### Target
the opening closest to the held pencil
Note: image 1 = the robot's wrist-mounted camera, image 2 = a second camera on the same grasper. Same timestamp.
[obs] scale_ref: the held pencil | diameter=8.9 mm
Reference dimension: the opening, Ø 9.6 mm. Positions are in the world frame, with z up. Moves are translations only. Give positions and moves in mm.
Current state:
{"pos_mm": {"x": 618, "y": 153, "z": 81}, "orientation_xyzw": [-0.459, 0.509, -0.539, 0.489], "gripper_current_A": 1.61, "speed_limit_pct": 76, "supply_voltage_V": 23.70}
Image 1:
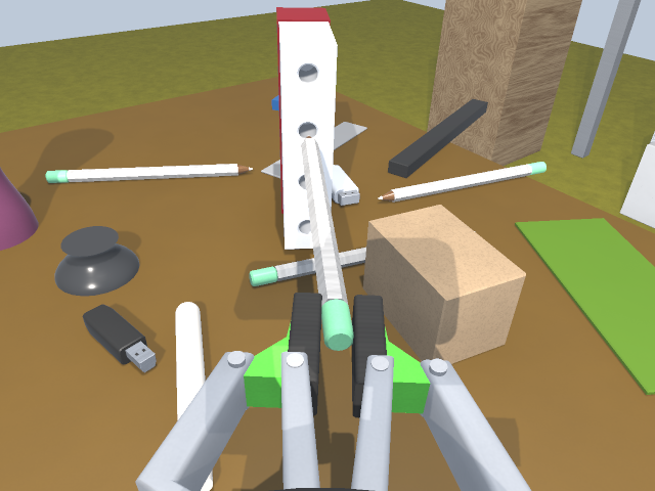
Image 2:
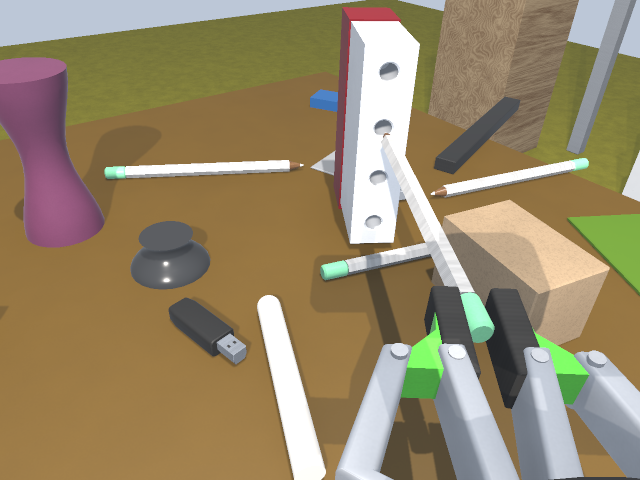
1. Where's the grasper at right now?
{"x": 618, "y": 153, "z": 81}

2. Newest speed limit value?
76%
